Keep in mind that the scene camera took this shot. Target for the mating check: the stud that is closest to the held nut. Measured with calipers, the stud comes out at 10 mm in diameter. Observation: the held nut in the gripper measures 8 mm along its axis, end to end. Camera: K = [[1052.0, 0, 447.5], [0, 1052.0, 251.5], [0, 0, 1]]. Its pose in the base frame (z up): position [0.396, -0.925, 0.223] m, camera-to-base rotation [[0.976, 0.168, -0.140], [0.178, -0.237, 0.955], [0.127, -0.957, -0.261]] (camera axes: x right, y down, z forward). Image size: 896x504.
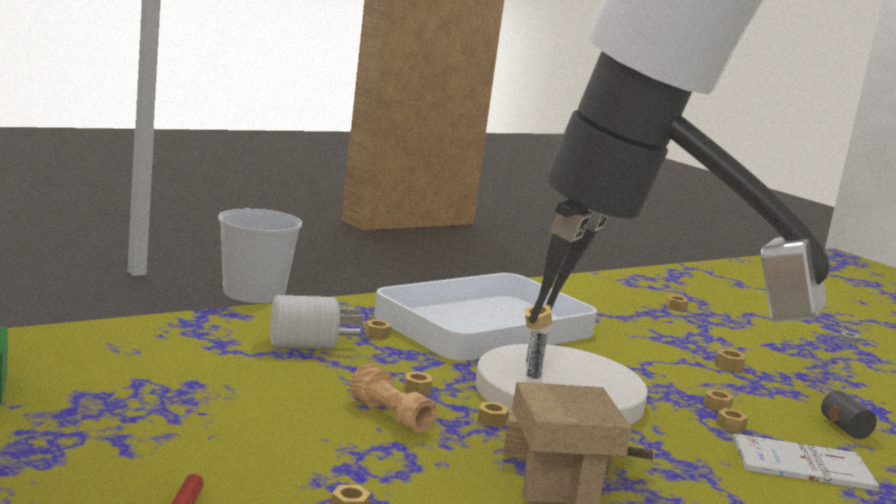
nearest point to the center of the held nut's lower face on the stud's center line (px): [541, 323]
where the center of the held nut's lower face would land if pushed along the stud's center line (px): [538, 329]
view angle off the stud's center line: 71.4 degrees
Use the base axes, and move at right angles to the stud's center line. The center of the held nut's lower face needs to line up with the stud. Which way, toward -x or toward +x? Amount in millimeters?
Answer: 1.7 mm +x
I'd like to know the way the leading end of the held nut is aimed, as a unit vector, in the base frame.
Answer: [0.25, 0.19, -0.95]
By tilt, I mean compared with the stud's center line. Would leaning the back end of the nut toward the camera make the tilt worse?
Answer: Yes
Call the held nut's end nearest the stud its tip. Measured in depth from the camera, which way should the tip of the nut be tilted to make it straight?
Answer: Toward the camera
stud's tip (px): [540, 330]
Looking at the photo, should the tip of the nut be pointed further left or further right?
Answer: It should be pointed further left.
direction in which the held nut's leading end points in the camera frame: [0.16, 0.90, 0.40]
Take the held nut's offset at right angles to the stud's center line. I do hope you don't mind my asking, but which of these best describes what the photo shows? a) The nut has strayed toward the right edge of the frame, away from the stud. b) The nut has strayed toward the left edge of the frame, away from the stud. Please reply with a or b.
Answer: b
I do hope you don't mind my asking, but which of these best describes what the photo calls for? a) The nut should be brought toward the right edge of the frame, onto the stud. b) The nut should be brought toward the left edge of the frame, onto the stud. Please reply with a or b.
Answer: a
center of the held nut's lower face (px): [539, 322]
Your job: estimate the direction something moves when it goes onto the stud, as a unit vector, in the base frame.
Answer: [0.00, 0.00, -1.00]
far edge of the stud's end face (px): [541, 327]
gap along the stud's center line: 4.4 mm
